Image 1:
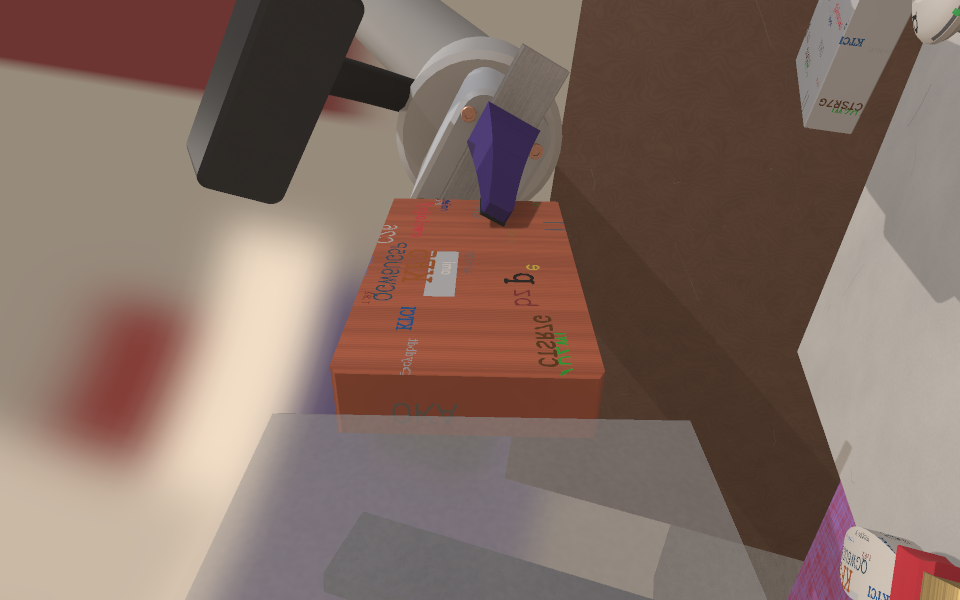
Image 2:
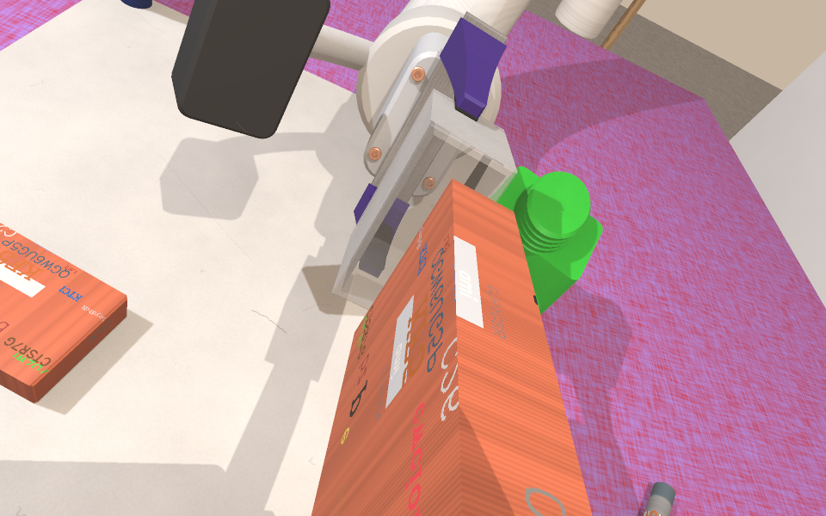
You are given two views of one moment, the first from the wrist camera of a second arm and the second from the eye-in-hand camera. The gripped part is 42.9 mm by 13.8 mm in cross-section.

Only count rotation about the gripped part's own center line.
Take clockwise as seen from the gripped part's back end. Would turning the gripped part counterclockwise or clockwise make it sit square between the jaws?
Counterclockwise
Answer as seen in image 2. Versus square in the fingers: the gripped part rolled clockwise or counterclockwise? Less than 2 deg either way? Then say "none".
Clockwise
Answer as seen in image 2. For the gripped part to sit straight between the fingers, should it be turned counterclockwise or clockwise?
Counterclockwise
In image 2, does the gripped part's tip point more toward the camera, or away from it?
Away
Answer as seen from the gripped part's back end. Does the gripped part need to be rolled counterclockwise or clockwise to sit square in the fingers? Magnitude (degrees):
27.6 deg counterclockwise
